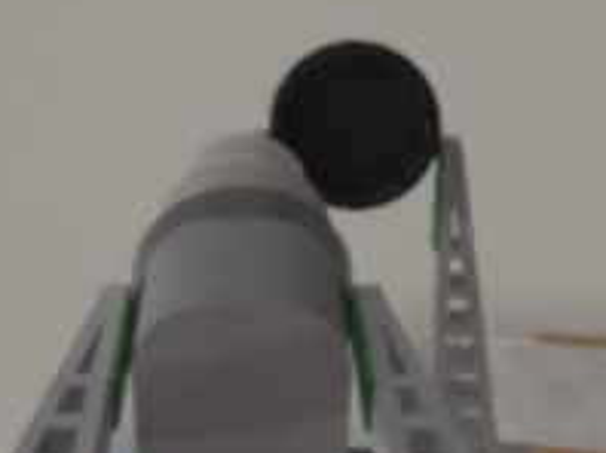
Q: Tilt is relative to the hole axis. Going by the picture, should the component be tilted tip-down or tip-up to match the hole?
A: tip-down
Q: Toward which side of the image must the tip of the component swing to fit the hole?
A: Right
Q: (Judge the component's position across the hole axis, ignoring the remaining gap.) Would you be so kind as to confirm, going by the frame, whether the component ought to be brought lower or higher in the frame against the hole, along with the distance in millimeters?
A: Higher, 12 mm
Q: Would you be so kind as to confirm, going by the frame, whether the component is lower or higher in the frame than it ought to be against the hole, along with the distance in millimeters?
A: Lower, 12 mm
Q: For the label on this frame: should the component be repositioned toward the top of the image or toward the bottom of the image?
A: Top
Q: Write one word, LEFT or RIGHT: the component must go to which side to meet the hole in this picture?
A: RIGHT
